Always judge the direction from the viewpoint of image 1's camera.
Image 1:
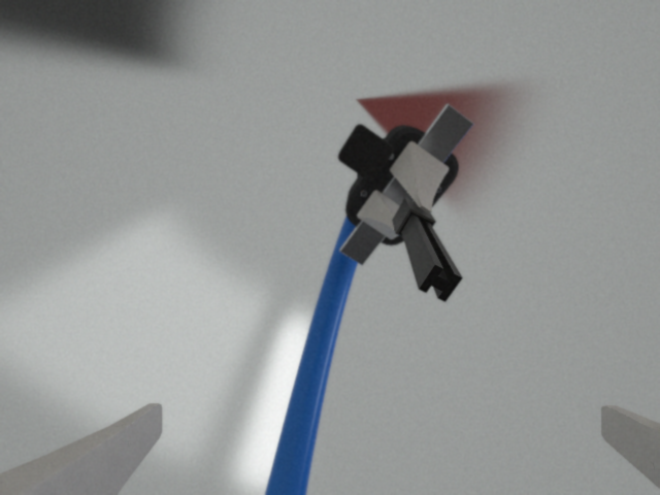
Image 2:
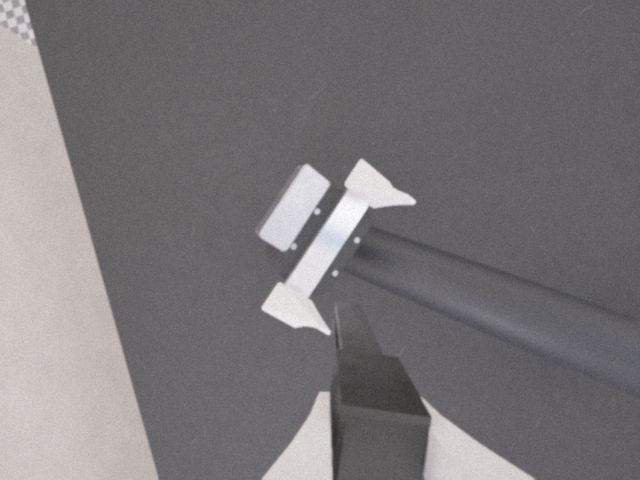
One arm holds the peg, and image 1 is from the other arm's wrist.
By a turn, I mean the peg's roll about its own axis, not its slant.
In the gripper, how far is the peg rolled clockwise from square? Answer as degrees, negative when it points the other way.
-8
